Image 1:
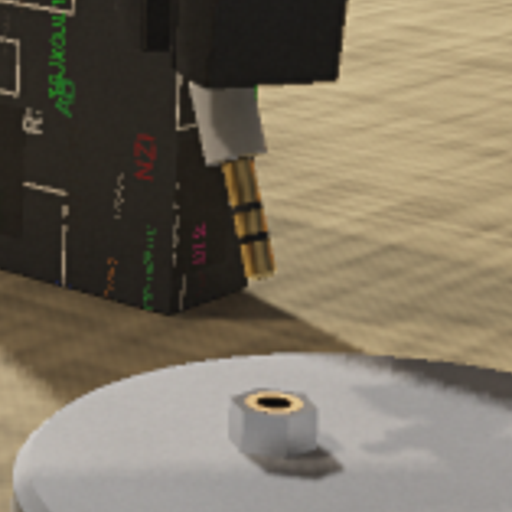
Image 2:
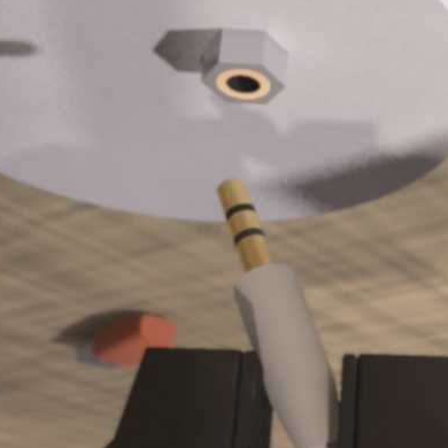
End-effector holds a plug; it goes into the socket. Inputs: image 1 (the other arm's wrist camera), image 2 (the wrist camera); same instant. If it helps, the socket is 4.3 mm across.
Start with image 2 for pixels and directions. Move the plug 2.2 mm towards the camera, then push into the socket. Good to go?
Not yet. That move goes the wrong way. Swing the plug's tail end 20° left and 12° away from the camera, pivoting on its leading end. Shift the plug 2.2 mm away from the camera. Then guide it straight in.
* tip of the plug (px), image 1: [262, 278]
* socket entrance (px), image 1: [274, 403]
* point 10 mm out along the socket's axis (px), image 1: [278, 320]
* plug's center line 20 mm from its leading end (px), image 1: [225, 106]
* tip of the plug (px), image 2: [230, 184]
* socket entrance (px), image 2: [243, 84]
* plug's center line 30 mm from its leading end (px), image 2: [309, 409]
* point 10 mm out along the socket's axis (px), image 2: [236, 155]
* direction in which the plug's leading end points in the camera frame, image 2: [-0.34, -0.82, 0.47]
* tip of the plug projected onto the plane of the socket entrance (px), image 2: [241, 74]
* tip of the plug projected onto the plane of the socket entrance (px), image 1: [255, 404]
